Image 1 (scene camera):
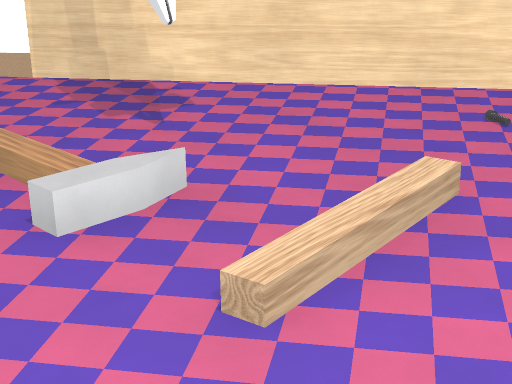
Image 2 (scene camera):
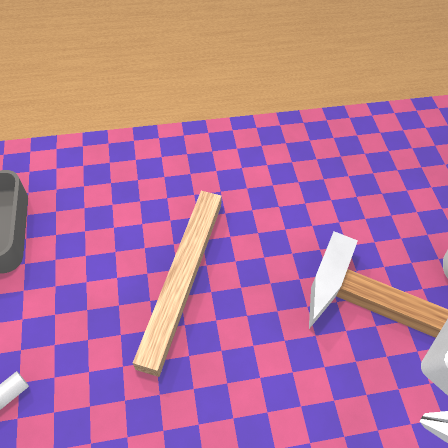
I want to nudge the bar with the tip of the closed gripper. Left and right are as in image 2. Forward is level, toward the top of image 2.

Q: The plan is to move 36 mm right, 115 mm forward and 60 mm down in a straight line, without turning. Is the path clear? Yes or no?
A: Yes
